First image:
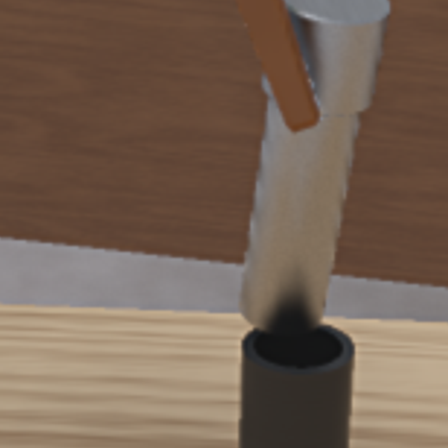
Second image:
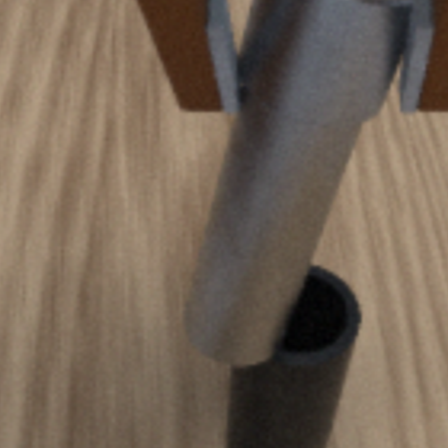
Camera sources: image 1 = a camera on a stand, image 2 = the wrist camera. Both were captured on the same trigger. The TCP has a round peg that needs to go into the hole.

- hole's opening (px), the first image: [298, 346]
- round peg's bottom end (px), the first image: [281, 309]
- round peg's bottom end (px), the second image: [233, 326]
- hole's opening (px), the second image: [298, 311]
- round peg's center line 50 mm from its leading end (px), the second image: [299, 113]
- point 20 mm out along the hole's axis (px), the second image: [309, 246]
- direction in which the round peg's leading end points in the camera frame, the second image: [-0.27, 0.70, 0.66]
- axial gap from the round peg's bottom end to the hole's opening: 2 mm
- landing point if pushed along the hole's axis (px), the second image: [232, 332]
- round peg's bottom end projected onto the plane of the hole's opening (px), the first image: [280, 317]
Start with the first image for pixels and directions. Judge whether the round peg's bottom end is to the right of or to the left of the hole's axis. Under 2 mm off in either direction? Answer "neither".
left
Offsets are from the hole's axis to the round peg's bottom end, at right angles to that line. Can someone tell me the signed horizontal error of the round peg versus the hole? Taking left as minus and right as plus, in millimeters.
-4 mm
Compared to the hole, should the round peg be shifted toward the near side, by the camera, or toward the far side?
Toward the near side, 13 mm.
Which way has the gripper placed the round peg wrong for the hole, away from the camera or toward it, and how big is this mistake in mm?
Away from the camera, 13 mm.
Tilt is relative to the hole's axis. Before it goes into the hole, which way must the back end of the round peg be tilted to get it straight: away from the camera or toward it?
The back end must be tilted 10° away from the camera.
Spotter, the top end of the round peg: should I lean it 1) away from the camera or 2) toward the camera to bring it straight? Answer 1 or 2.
1
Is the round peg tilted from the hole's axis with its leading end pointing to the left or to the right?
left
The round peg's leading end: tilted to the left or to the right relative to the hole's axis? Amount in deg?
left, 6°
